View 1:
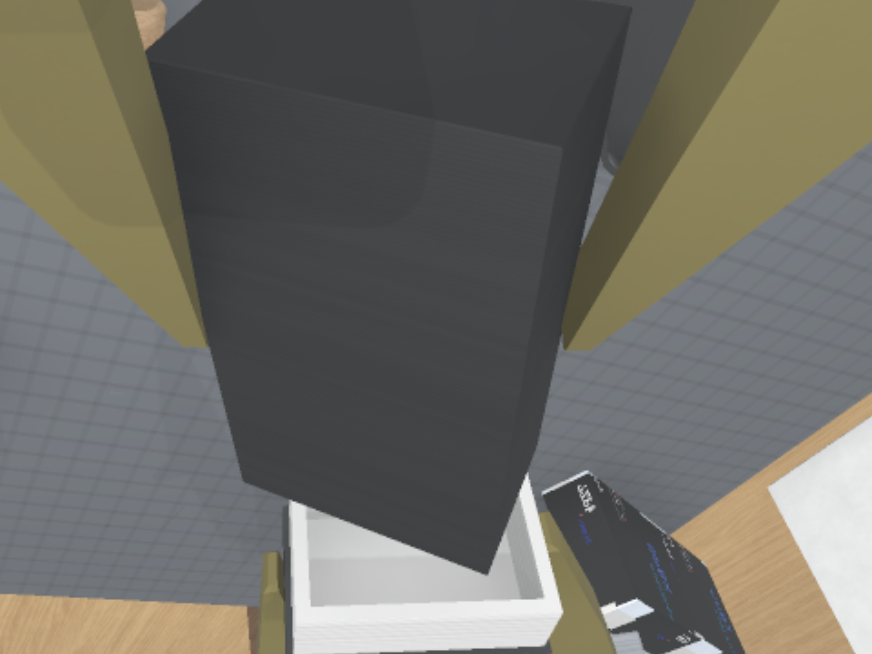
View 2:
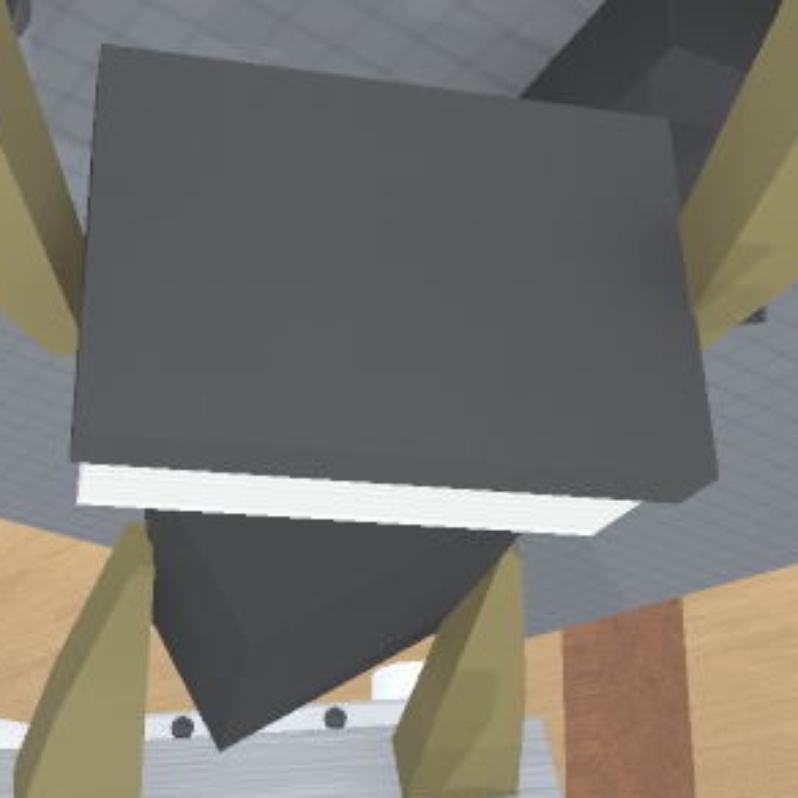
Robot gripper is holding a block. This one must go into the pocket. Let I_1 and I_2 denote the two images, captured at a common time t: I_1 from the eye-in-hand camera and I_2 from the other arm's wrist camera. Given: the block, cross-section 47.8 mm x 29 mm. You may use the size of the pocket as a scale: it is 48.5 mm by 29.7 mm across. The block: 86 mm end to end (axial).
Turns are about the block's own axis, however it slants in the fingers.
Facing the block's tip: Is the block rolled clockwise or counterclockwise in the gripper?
counterclockwise

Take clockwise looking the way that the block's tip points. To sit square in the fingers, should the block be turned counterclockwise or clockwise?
counterclockwise

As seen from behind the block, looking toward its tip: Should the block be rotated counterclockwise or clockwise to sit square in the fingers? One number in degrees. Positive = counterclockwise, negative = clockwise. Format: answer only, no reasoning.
24
